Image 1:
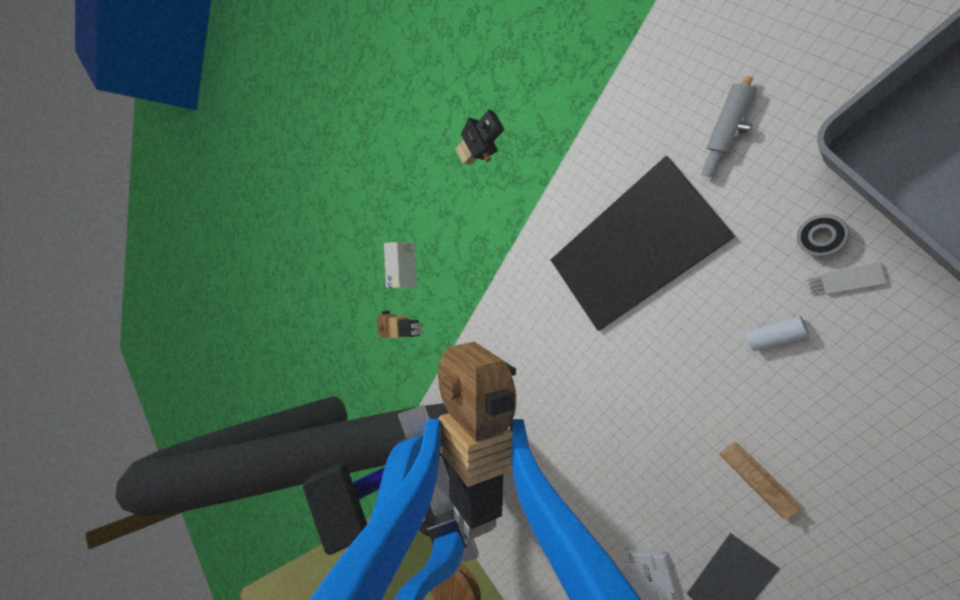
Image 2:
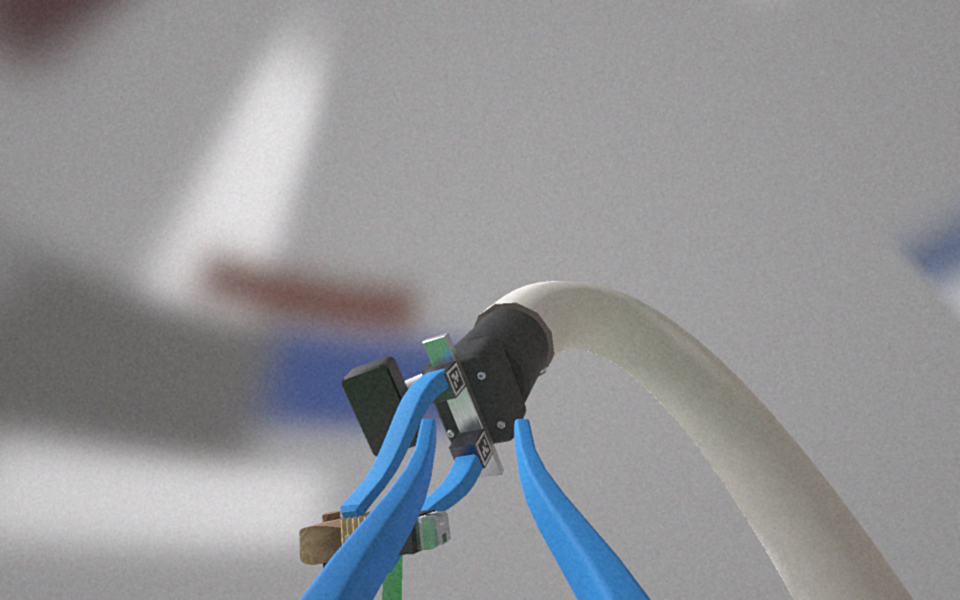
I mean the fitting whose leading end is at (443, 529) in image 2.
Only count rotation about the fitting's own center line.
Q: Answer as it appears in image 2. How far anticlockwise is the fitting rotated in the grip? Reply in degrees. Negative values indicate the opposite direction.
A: -29.0
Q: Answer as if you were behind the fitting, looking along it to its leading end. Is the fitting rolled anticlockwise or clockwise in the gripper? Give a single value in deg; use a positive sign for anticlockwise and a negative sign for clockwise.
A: 29.0
